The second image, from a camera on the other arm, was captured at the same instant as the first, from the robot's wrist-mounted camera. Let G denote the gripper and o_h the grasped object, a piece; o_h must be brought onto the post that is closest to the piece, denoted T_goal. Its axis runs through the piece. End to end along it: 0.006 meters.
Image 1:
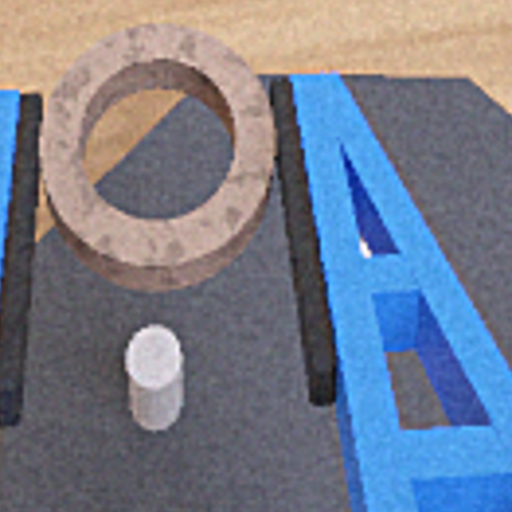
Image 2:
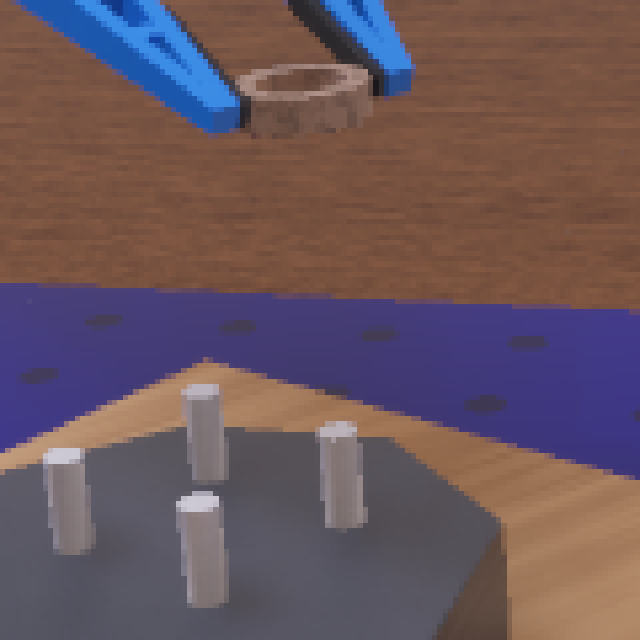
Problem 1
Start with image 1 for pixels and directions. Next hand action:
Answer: It's lined up and straight, so push it straight on.
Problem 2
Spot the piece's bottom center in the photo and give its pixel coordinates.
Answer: [158, 164]
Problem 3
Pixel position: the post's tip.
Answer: [154, 356]
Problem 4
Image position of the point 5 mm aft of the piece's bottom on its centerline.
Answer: [157, 139]
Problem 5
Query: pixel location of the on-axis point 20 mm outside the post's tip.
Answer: [150, 290]
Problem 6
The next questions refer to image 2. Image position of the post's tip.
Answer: [337, 430]
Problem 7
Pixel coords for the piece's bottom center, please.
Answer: [302, 118]
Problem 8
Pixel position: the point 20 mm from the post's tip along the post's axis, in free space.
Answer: [327, 308]
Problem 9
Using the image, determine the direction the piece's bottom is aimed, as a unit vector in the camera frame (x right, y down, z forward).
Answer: [0.09, 0.94, 0.32]
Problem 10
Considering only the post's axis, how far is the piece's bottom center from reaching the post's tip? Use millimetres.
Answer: 49.8 mm
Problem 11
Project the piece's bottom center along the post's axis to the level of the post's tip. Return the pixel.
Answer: [330, 432]
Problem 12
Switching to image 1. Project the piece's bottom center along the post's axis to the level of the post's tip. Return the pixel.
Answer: [164, 357]
